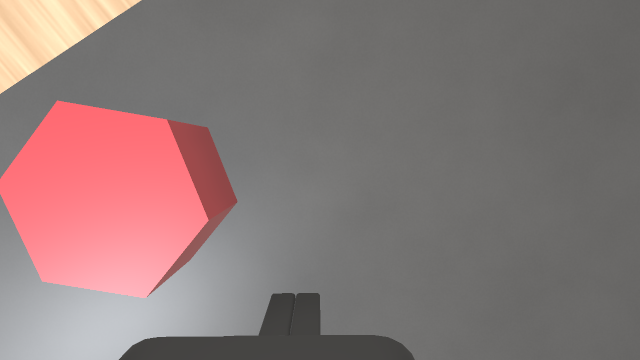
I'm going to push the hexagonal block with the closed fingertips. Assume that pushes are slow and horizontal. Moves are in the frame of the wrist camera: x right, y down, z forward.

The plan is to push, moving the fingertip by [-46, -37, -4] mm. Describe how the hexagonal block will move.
It slides along with almost no turn.

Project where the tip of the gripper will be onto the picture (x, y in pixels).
[176, 219]

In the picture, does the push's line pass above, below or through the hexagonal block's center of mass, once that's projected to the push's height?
Through it
